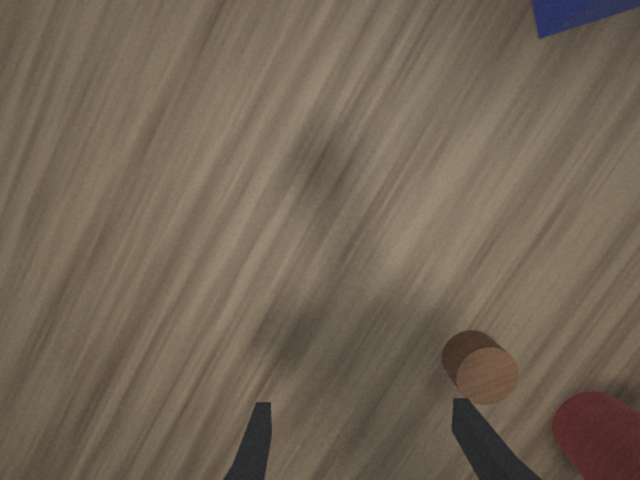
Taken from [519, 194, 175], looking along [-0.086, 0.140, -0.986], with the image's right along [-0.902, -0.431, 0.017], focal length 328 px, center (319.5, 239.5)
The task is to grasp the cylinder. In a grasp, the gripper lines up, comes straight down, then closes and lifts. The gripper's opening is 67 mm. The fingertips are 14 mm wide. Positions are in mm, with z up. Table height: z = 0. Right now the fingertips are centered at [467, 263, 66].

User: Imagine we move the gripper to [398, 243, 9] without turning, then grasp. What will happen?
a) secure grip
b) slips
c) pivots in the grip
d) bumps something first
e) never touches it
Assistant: a
